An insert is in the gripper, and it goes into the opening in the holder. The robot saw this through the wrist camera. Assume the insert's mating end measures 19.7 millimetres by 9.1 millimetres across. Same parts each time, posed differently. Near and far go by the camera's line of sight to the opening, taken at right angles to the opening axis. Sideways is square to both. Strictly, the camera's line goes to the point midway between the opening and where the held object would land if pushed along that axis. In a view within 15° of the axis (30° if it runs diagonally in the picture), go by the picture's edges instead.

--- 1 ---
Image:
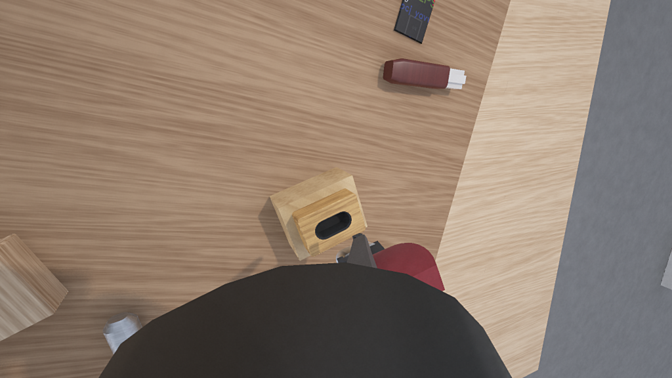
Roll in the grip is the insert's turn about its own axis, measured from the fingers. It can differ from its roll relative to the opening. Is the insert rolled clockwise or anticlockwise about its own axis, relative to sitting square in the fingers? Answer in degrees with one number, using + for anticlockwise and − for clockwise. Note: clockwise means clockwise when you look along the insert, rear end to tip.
-20
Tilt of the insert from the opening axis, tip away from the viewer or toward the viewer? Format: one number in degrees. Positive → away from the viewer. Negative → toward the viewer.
17
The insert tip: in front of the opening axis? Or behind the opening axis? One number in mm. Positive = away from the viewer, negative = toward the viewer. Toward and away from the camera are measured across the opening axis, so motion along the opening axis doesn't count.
8
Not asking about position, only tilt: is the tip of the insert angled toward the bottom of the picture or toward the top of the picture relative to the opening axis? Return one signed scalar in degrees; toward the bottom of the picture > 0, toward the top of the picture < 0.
7
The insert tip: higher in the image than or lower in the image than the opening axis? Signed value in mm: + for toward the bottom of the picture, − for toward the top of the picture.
3
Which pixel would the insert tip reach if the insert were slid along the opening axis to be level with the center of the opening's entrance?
[338, 237]

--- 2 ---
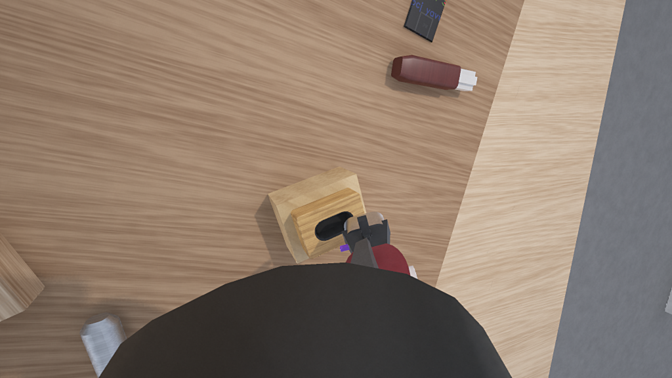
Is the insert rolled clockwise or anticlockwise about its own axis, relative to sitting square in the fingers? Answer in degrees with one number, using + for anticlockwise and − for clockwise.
-16
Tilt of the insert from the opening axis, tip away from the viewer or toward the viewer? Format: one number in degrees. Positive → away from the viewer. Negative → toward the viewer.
8
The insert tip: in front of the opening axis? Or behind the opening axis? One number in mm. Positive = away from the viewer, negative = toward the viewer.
6
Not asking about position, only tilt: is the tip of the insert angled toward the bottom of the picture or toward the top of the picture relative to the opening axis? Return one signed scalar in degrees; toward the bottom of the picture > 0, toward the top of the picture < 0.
-20
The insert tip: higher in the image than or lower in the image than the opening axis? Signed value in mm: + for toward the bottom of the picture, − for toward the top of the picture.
-11
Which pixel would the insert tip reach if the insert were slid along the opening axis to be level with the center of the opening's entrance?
[355, 215]

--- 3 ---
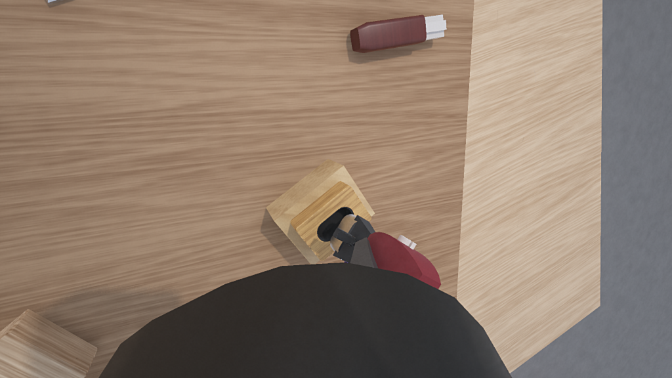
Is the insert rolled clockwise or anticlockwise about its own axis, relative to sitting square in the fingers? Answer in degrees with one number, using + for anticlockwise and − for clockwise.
21
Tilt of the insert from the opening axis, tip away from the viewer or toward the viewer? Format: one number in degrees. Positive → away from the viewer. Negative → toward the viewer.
4
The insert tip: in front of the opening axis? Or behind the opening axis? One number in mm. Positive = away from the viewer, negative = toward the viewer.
2
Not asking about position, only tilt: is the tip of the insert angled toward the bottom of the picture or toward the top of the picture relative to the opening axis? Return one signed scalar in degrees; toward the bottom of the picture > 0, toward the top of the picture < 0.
0
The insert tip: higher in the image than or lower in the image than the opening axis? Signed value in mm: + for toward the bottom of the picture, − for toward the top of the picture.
0
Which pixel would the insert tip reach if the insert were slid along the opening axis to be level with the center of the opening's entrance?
[337, 226]

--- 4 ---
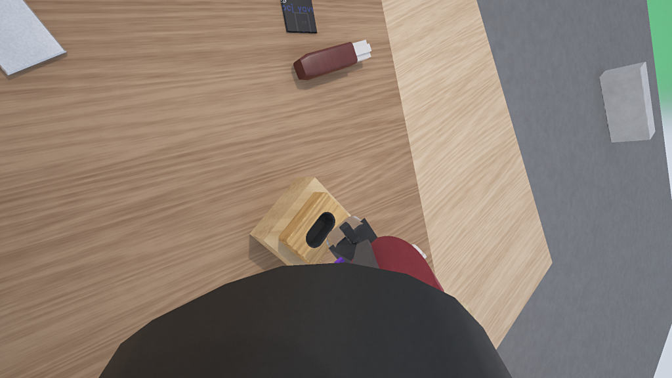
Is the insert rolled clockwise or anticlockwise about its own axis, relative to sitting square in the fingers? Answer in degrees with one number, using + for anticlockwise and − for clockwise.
0
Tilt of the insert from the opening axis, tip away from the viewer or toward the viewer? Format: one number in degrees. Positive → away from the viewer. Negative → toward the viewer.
6
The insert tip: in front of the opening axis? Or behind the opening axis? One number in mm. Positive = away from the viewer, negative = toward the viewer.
-2
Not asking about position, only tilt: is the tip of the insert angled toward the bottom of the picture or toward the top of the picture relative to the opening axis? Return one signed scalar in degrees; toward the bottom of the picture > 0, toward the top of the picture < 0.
-14
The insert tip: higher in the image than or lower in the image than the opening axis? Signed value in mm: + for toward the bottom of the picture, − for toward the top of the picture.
-2
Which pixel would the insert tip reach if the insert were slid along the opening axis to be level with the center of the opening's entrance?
[319, 225]

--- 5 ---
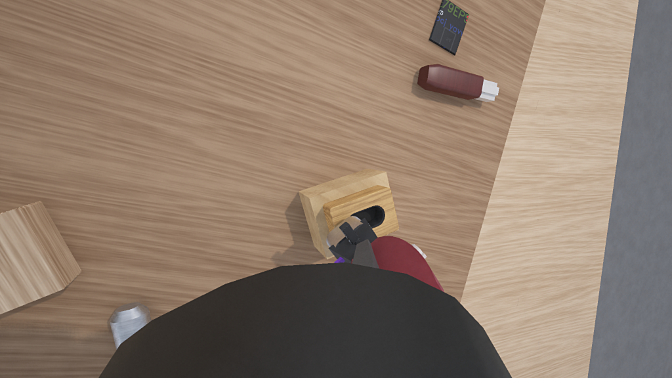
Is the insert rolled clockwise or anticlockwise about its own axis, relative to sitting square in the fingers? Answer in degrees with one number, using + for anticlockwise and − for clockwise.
0
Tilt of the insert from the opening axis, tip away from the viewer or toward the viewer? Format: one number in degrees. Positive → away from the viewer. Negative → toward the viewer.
-5
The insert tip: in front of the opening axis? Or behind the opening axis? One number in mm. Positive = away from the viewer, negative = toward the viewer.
-10
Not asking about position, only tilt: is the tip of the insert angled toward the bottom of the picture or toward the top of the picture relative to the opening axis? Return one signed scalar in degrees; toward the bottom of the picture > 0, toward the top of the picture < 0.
-4
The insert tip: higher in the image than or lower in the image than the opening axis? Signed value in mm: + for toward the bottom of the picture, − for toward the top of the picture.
11
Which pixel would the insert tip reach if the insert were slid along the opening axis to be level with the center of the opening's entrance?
[339, 229]

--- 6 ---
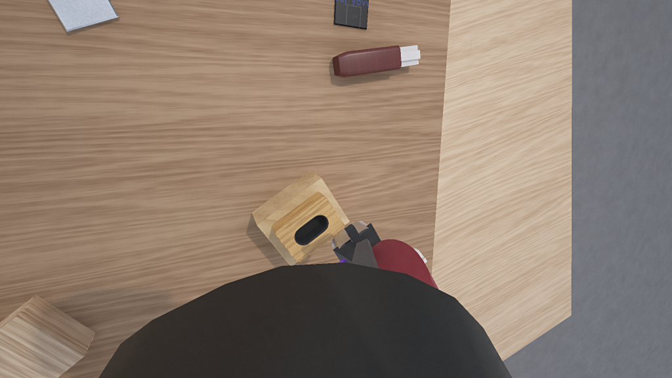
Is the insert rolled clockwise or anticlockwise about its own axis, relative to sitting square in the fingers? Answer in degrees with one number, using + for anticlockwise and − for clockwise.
-4
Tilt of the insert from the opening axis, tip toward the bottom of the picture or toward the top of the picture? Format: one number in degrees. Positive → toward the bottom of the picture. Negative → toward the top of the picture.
3
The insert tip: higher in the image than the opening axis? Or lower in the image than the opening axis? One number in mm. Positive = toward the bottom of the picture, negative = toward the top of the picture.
-7
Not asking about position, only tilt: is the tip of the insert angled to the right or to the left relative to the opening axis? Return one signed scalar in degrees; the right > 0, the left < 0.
4
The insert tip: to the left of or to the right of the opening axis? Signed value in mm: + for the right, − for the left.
10
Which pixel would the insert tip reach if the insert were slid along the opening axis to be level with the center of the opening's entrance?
[328, 216]
